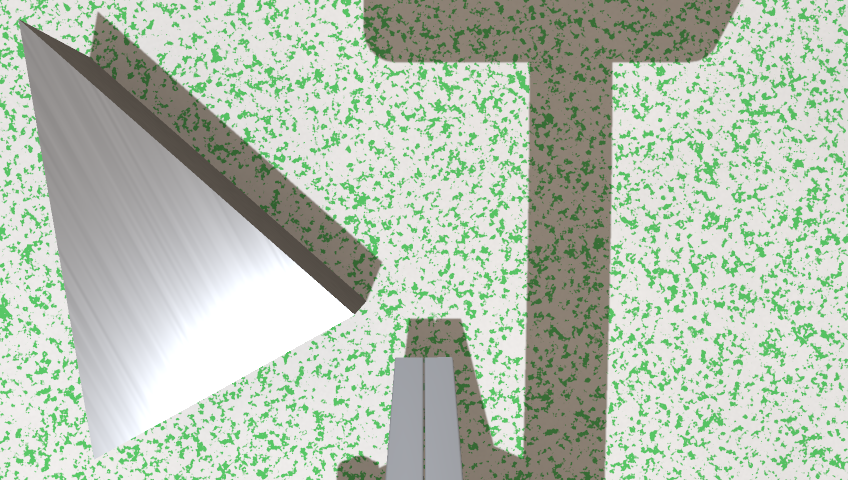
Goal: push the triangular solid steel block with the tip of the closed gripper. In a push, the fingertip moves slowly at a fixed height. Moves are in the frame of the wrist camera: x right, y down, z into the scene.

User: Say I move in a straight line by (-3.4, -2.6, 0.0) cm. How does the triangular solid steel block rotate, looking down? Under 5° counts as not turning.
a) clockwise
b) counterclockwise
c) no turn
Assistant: b
